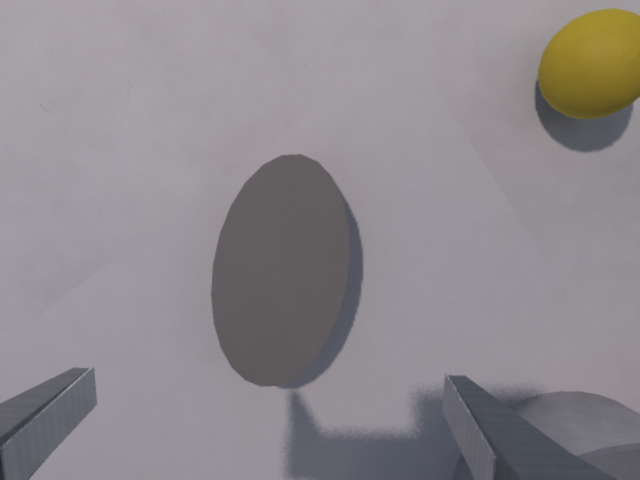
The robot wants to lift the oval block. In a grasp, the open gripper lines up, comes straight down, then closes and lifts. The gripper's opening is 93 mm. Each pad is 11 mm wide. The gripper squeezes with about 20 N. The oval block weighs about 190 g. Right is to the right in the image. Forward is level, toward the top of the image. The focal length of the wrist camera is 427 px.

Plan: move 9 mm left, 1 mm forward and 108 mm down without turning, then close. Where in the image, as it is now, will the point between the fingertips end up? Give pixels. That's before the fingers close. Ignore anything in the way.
(277, 277)

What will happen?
The fingers miss it, and close on air.

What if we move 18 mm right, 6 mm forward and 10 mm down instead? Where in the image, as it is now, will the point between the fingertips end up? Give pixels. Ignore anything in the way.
(335, 352)

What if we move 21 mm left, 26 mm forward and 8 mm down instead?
(194, 286)

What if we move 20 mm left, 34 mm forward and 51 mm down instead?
(231, 232)

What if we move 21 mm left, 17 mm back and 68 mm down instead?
(240, 344)
